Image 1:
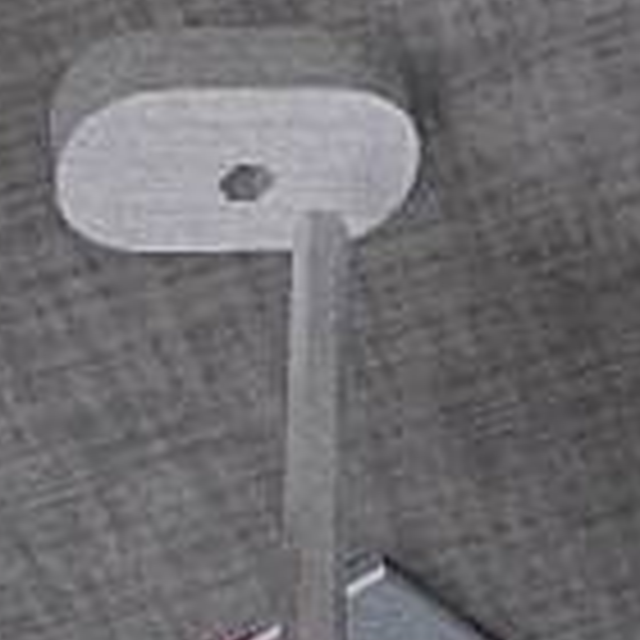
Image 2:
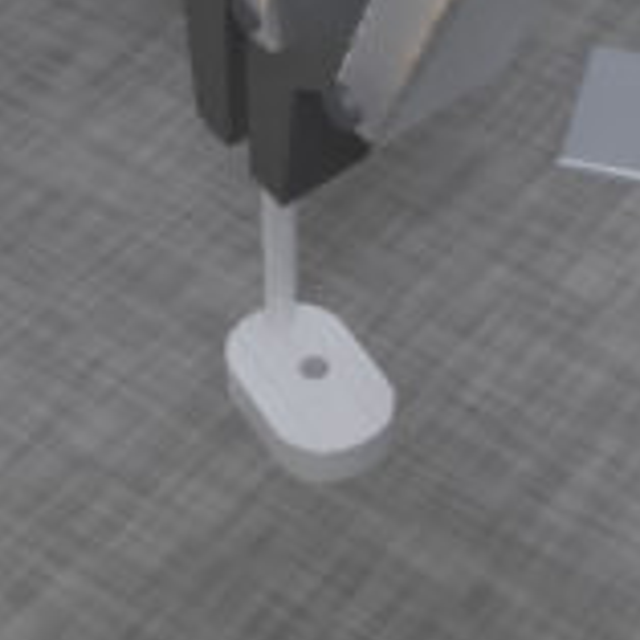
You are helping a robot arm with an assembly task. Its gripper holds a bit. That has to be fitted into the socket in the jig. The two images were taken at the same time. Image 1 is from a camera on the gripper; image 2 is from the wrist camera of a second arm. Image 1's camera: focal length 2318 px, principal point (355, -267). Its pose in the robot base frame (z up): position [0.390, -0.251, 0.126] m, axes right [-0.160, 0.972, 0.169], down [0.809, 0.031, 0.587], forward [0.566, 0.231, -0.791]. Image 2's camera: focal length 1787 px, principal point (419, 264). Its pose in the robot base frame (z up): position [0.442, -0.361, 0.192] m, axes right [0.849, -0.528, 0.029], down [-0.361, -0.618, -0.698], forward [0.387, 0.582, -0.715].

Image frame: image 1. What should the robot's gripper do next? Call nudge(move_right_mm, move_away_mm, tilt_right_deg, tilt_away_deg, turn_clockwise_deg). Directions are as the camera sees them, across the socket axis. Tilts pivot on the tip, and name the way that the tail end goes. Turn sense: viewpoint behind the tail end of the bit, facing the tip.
nudge(-4.9, 1.6, 9, 7, 2)
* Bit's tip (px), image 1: (321, 225)
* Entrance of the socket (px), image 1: (246, 183)
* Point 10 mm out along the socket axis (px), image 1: (264, 283)
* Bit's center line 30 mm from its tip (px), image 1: (314, 555)
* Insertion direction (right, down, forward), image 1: [-0.17, -0.59, 0.79]
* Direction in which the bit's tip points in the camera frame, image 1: [0.00, -0.51, 0.86]
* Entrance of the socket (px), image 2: (314, 367)
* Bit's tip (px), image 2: (280, 321)
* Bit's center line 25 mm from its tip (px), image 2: (279, 217)
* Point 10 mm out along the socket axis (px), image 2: (313, 319)
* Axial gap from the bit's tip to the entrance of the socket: 7.0 mm
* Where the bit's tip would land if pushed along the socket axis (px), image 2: (281, 355)
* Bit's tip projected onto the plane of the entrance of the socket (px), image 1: (306, 156)

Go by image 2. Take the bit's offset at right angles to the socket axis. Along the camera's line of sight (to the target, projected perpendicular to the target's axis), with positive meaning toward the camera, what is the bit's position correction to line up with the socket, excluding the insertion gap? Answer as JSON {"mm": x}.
{"mm": 2.5}

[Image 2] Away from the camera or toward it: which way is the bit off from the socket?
away

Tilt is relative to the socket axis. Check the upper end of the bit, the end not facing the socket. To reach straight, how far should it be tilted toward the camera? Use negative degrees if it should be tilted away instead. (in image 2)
-11°

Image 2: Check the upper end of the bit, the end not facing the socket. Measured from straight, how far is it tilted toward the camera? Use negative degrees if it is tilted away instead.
11°
